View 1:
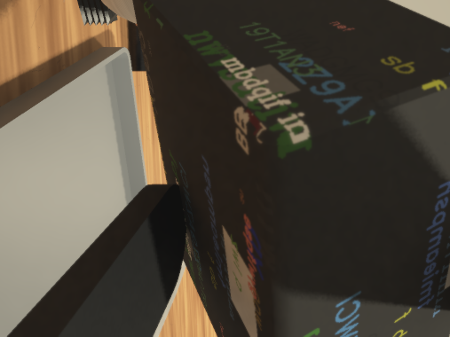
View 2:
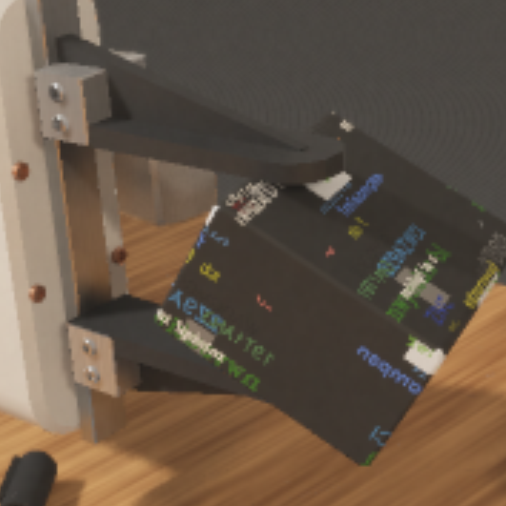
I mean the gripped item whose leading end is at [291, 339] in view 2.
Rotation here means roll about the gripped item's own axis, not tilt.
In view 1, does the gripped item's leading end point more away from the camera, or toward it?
away
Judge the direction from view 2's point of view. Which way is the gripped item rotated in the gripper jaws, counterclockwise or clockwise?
clockwise
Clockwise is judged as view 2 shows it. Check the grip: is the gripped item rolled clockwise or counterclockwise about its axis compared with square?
clockwise
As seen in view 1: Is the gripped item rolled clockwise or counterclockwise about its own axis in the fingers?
counterclockwise
